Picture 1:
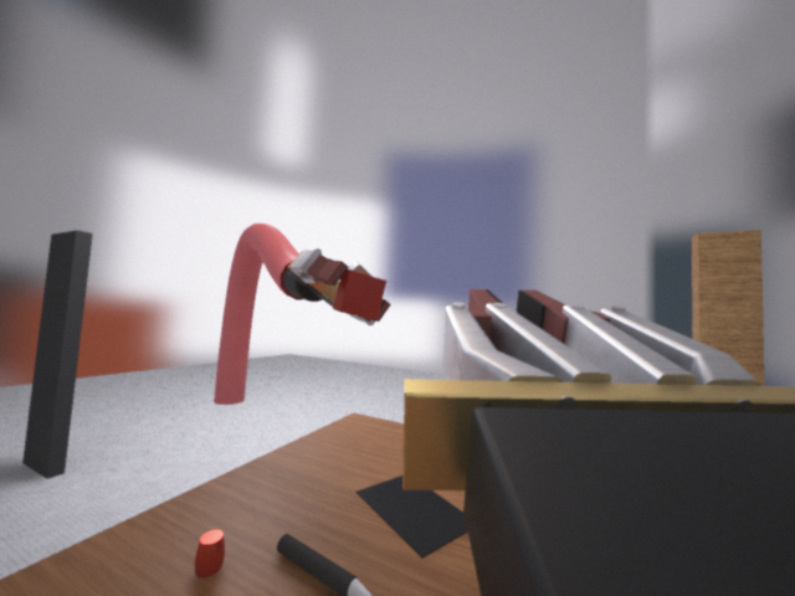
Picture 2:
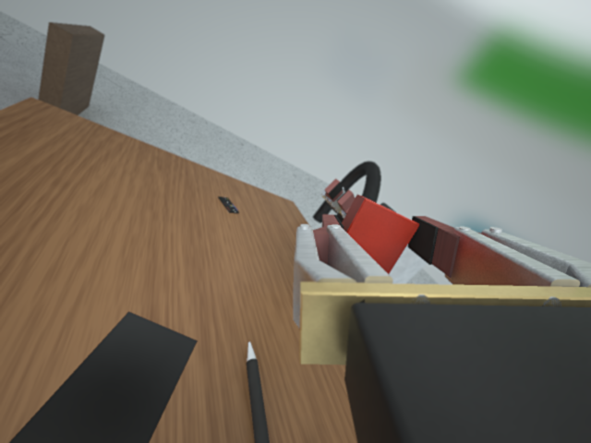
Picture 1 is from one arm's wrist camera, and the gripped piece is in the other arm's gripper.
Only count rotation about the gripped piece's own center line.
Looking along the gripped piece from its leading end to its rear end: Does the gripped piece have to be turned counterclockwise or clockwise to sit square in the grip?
Clockwise
